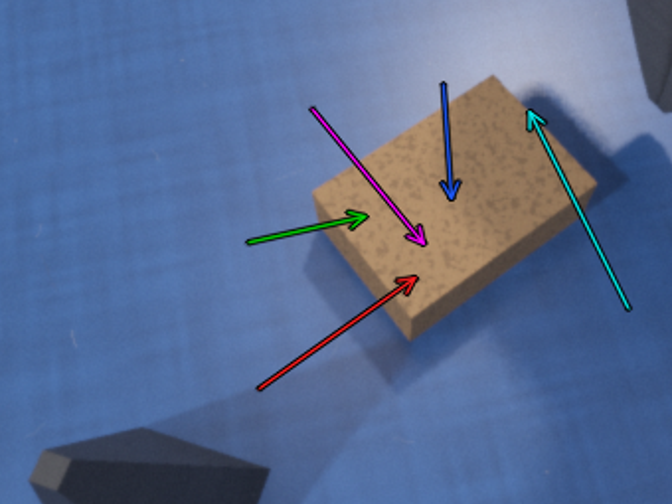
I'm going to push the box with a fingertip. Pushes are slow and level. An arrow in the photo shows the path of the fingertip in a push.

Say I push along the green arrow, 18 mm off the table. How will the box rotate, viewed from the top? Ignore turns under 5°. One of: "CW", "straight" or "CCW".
straight
